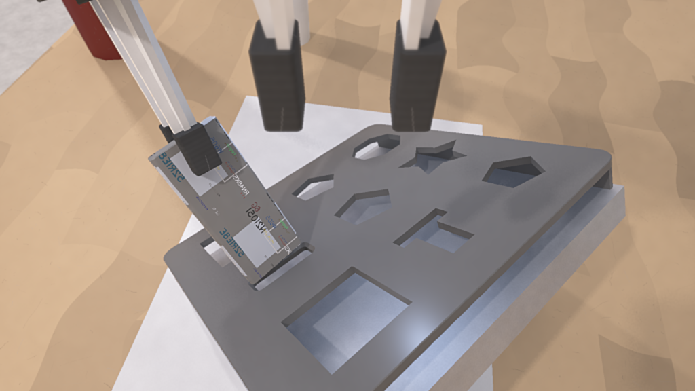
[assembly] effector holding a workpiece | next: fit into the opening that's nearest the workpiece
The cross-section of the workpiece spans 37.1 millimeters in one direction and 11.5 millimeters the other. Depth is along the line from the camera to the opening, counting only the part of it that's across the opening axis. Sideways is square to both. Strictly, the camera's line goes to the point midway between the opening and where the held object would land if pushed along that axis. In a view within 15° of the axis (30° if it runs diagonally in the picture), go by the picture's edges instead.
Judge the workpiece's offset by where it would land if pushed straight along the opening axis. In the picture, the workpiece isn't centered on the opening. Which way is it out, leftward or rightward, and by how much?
Leftward, 2 mm
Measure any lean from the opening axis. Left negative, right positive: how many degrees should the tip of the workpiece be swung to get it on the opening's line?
-7°
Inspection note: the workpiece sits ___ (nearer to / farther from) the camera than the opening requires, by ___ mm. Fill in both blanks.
Farther from, 2 mm
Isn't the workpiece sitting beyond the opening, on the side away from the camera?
Yes
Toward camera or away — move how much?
2 mm toward the camera.
